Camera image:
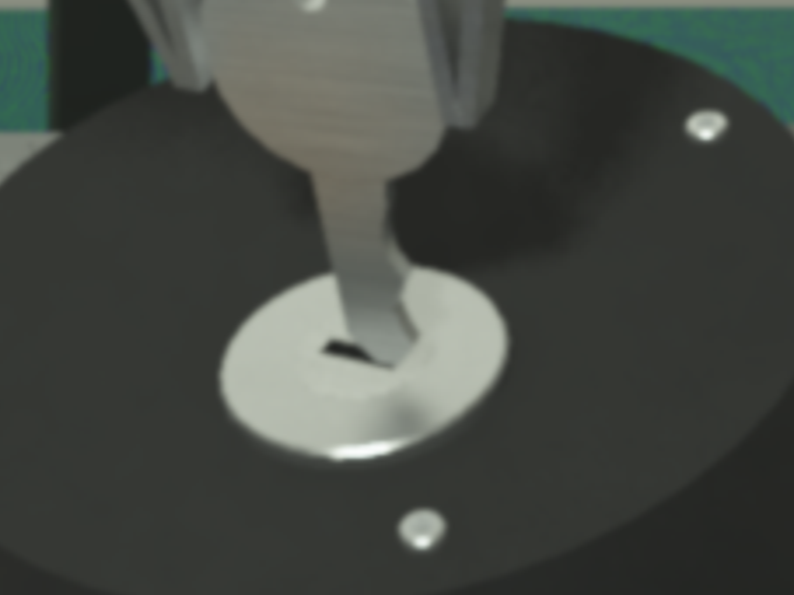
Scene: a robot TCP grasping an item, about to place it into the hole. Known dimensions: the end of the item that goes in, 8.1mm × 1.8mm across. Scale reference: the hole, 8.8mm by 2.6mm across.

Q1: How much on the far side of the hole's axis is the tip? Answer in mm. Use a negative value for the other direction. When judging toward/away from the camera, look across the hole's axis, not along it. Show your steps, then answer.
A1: Tip at (392, 359), hole at (361, 354)
Gap along the axis ≈ 3.2 mm
Pushed straight in, it lands at (397, 383)
Its miss has a component of 36.2 px to the near side
Scale that way ≈ 6.22 px/mm
Offset = 36.2 / 6.22 = 5.8 mm
Answer: -5.8

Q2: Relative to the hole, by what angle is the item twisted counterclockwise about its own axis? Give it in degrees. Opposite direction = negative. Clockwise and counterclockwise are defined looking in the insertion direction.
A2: 2

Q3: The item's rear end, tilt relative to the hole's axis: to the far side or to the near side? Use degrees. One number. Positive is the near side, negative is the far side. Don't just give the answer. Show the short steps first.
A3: If it were straight, the item would be seen about 51° from end-on
It's seen about 54° from end-on
Its rear end leans 54 - 51 = 3° to the far side, so its tip points to the near side
Answer: -3

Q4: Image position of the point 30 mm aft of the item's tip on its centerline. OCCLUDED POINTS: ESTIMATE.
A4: (338, 102)

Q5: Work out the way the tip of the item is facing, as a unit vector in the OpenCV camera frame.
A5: [0.22, 0.80, 0.55]
